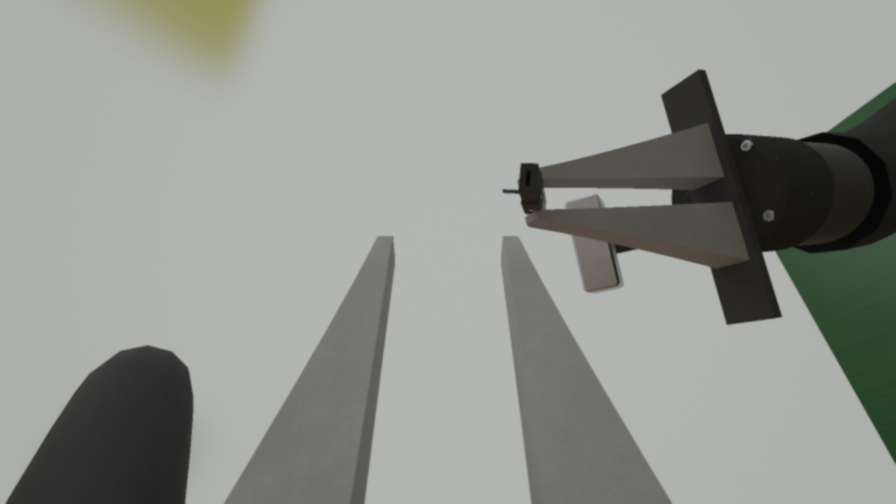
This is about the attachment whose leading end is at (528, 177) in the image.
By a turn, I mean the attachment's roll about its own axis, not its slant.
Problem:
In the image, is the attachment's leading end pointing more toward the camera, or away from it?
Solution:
Toward
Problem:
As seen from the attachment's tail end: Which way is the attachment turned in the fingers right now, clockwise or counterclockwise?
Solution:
Counterclockwise
